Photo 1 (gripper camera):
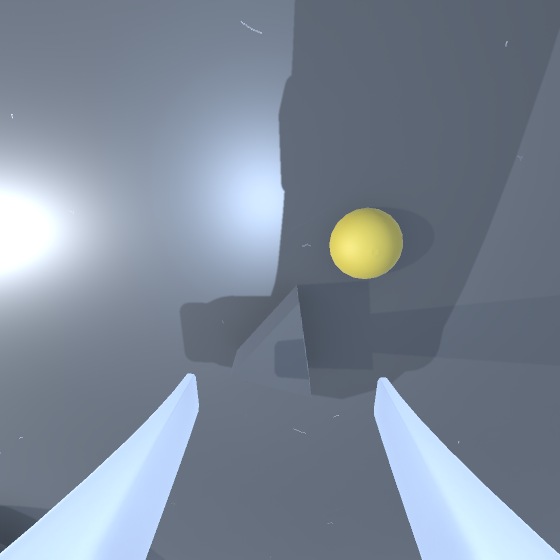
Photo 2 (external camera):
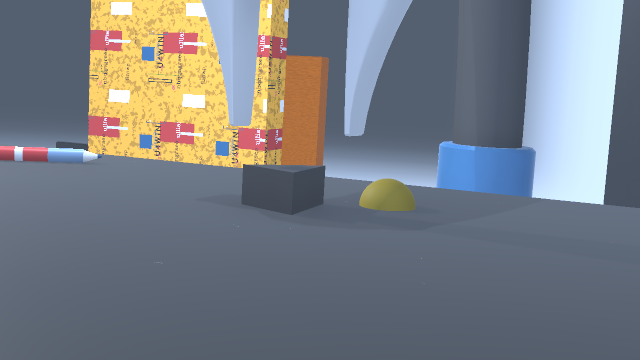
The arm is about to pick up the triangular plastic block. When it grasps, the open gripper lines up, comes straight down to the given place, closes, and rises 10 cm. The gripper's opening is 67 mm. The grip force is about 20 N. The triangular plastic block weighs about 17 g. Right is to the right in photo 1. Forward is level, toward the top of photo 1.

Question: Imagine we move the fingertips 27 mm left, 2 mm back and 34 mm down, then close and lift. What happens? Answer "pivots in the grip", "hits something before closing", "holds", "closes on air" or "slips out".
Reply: hits something before closing

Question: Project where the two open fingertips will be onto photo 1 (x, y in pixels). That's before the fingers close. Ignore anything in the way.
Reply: [164, 345] and [298, 348]

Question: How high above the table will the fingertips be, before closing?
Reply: 7 mm
